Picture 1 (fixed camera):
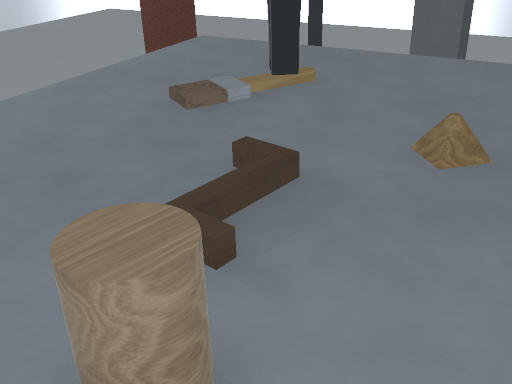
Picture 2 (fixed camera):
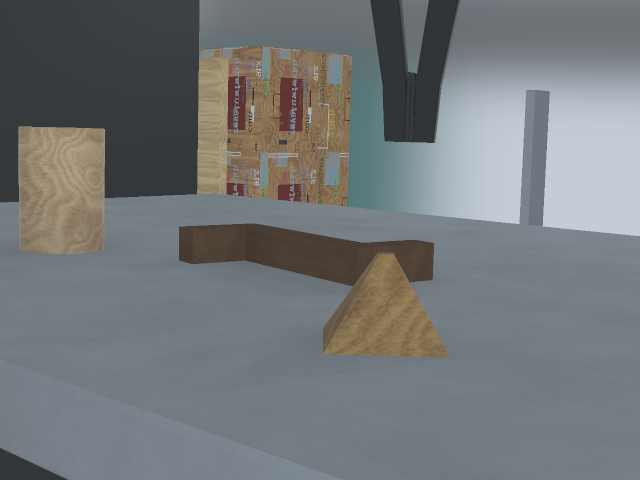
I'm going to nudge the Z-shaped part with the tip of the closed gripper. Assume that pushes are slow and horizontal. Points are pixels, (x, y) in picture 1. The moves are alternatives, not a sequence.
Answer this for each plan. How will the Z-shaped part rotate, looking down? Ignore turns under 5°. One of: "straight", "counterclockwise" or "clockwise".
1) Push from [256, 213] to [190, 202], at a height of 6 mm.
clockwise
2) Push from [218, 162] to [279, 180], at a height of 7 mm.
clockwise
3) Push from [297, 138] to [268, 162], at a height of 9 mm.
straight
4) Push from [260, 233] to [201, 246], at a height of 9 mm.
clockwise
